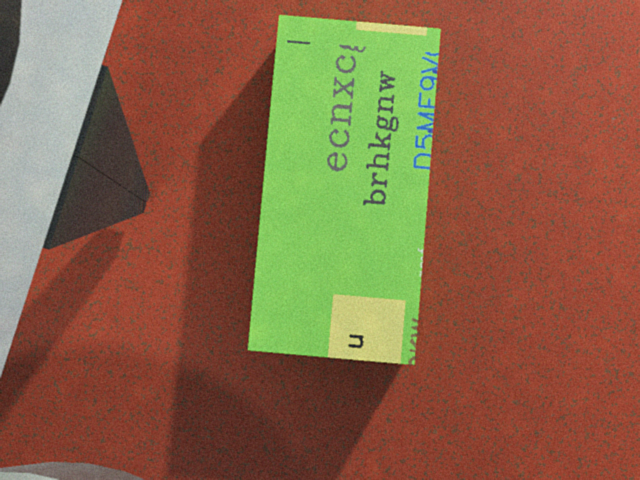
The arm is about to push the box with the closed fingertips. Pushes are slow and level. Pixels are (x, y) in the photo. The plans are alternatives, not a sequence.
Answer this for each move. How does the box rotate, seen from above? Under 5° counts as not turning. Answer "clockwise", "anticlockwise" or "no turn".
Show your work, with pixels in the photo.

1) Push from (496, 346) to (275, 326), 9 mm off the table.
Center of mass: (344, 191)
Looking along the push, its line passes 46 mm left of the center of mass.
Pushing on the left turns it clockwise.
Answer: clockwise

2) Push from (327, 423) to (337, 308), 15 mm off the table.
Center of mass: (344, 191)
Looking along the push, its line passes 1 mm right of the center of mass.
That leaves almost no lever to turn it.
Answer: no turn

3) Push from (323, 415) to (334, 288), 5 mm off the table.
Center of mass: (344, 191)
Looking along the push, its line passes 1 mm left of the center of mass.
That leaves almost no lever to turn it.
Answer: no turn
